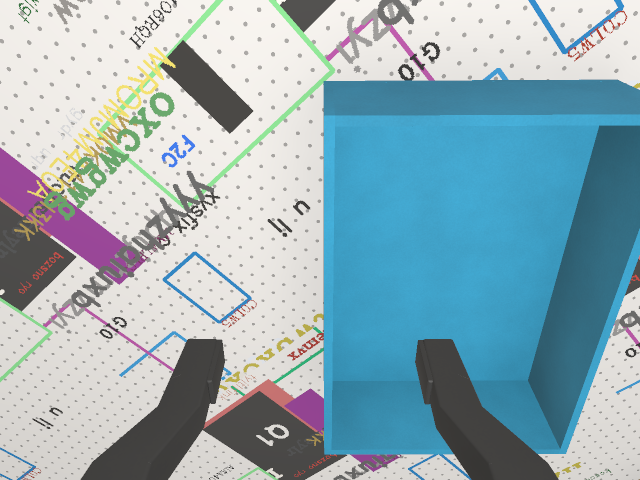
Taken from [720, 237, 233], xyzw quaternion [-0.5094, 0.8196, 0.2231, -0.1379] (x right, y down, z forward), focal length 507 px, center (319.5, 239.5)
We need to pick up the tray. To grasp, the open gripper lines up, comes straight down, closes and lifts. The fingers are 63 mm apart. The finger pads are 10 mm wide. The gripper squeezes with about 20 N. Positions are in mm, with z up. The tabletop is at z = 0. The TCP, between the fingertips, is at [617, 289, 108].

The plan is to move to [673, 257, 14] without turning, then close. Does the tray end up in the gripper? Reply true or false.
false

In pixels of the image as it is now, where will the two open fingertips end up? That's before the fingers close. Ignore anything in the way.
[254, 81] and [403, 81]

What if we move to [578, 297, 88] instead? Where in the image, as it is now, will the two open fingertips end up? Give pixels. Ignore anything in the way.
[265, 389] and [423, 389]

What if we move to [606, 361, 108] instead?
[71, 435] and [241, 435]

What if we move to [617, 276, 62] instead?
[270, 260] and [428, 260]

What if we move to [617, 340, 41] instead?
[153, 286] and [289, 286]
